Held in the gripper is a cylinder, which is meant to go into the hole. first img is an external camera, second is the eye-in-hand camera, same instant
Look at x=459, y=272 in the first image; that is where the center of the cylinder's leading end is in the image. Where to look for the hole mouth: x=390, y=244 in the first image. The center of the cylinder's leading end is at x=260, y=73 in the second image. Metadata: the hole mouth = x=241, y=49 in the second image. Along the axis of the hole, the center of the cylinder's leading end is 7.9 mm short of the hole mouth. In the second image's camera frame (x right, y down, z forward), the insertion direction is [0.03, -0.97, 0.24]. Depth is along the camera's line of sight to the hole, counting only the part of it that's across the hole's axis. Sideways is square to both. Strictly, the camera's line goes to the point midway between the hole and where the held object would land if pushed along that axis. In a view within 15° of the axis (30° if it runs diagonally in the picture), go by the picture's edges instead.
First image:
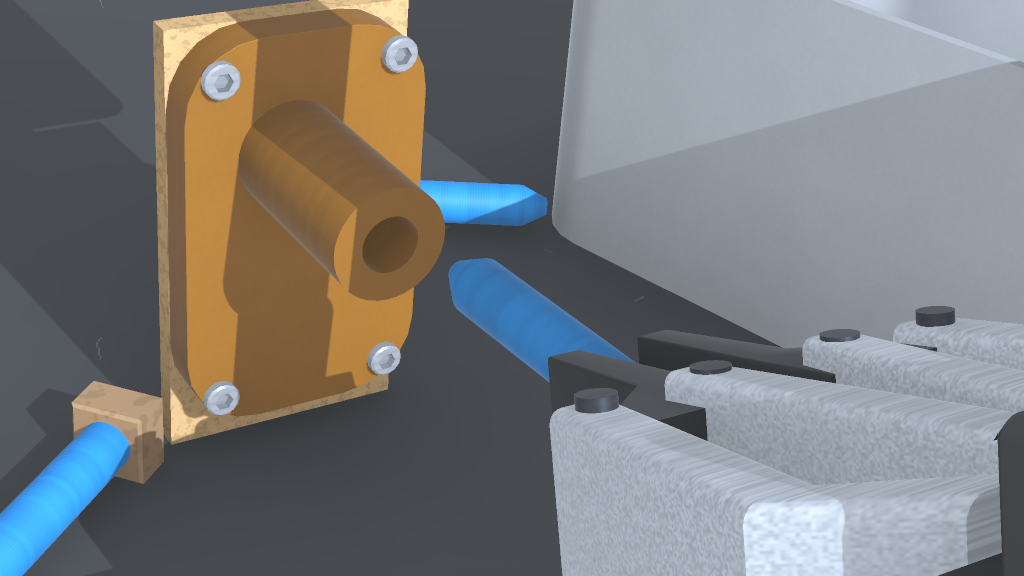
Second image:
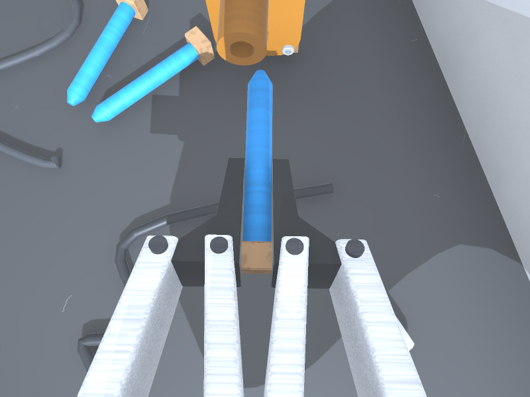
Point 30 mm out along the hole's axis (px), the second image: x=237, y=128
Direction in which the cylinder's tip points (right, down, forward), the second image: [0.02, -0.95, 0.30]
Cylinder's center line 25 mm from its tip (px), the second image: x=259, y=136
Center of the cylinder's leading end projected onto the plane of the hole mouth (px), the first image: x=431, y=247
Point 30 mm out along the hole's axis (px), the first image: x=500, y=346
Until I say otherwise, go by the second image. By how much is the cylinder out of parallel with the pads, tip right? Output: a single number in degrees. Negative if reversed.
0
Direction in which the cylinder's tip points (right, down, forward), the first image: [-0.54, -0.40, 0.74]
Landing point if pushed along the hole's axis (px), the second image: x=261, y=53
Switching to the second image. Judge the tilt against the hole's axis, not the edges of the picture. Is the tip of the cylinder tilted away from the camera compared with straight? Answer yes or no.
yes
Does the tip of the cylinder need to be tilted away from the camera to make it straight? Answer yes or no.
no
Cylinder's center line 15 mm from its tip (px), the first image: x=517, y=316
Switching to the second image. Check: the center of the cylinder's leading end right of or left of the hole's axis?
Right
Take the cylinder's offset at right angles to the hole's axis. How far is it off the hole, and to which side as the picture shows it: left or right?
6.9 mm to the right
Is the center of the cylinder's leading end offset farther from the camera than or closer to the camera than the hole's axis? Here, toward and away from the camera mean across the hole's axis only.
Farther
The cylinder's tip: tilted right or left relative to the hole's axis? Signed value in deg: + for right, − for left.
-1
